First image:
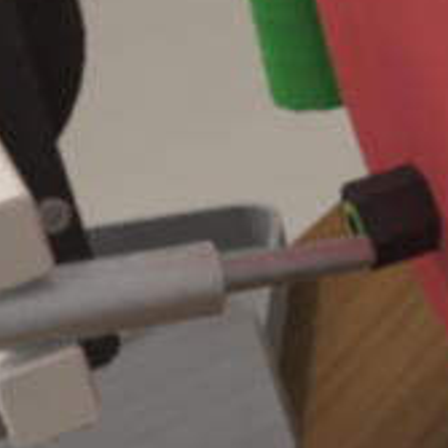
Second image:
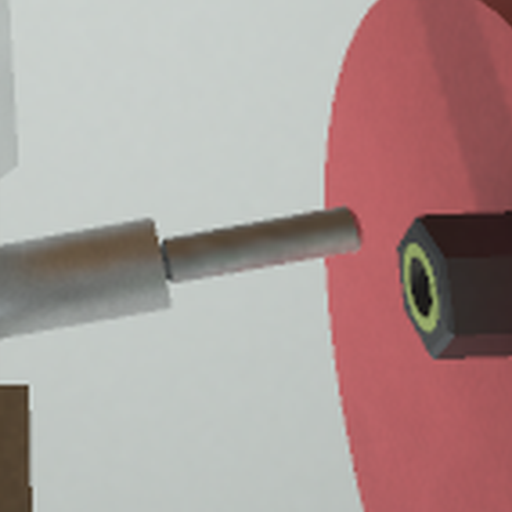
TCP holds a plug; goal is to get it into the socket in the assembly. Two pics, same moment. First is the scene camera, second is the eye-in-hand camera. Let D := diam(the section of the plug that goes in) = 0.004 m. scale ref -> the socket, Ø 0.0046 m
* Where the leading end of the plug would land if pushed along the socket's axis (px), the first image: (382, 247)
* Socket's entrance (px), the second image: (420, 286)
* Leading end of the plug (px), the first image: (371, 250)
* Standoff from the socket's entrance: 1.4 mm

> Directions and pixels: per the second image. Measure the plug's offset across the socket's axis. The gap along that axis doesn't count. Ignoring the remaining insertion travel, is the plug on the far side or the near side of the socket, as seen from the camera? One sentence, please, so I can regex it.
It is on the far side.

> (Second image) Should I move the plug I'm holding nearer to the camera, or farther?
I should move it nearer.

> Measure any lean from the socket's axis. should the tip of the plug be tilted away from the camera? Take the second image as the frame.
yes

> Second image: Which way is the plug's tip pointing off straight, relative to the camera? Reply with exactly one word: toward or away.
toward
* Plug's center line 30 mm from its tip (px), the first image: (103, 296)
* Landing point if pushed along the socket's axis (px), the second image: (372, 226)
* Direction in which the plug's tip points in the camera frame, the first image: [0.91, -0.13, 0.40]
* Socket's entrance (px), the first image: (354, 228)
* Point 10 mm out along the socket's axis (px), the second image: (295, 292)
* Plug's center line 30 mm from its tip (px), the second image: (35, 284)
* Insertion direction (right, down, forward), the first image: [0.90, -0.28, 0.34]
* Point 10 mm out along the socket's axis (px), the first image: (273, 255)
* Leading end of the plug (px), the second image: (357, 227)

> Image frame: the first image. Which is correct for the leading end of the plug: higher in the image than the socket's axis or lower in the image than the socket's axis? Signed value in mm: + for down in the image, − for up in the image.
3.0

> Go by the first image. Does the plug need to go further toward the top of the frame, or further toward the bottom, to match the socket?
Further toward the top
